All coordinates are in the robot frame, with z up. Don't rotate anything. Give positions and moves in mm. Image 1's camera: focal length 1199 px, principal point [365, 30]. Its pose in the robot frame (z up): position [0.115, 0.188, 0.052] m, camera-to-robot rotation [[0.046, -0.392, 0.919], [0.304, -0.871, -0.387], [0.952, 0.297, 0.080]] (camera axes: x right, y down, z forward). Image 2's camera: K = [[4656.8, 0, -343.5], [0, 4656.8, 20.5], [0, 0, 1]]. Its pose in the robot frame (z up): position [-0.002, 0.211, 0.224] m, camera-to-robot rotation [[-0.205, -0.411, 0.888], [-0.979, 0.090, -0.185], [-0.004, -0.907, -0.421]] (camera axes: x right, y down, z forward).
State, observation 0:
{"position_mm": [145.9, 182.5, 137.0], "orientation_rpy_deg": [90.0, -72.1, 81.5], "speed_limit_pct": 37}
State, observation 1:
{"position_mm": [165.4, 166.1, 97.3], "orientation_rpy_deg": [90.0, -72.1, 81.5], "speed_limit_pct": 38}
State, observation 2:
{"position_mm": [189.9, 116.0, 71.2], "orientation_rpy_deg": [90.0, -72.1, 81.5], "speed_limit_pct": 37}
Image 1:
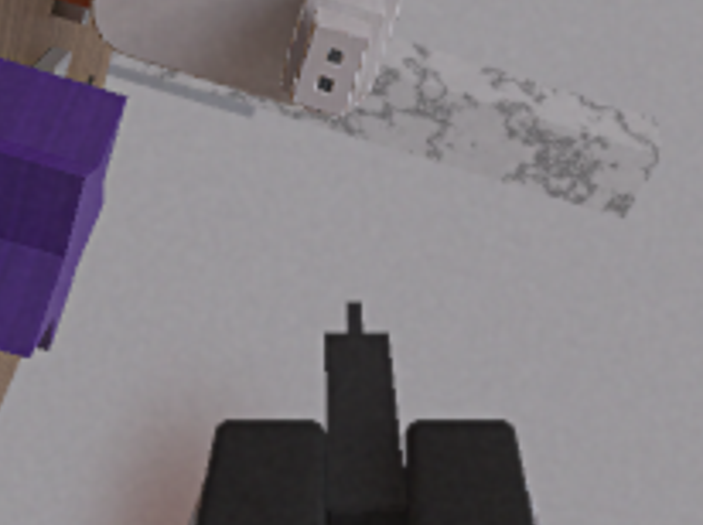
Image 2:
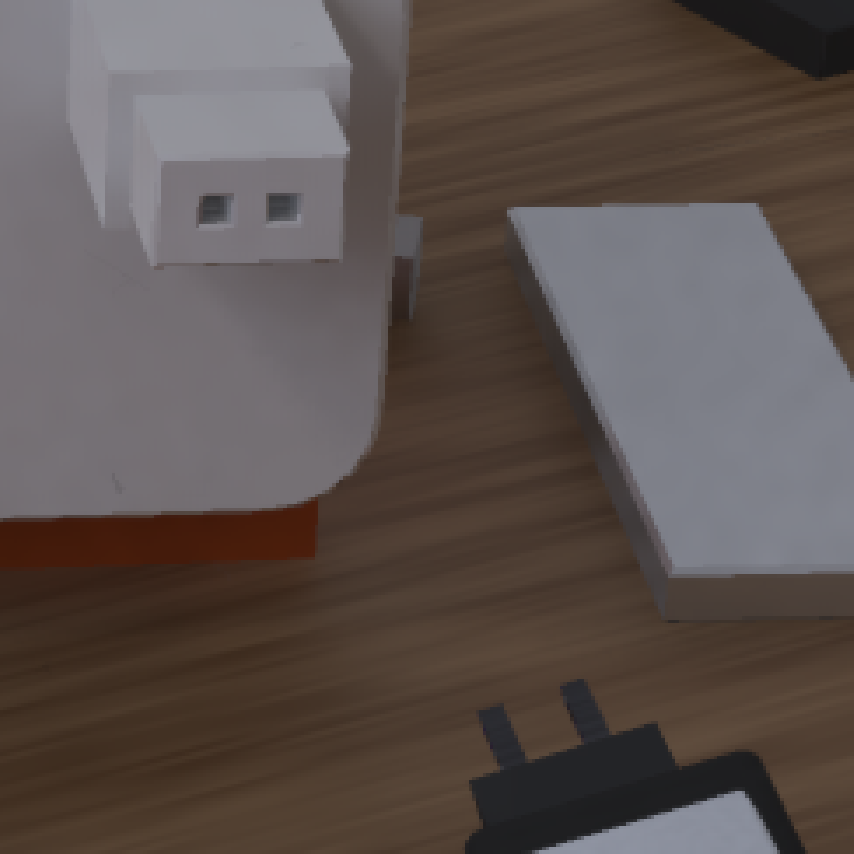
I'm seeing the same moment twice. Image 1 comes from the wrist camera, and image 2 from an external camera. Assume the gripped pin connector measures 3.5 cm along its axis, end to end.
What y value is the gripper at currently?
116.0 mm
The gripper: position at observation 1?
[165.4, 166.1, 97.3]
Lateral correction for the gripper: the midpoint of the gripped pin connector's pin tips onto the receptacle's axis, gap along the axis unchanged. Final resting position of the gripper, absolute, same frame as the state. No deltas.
[190.4, 119.1, 65.2]
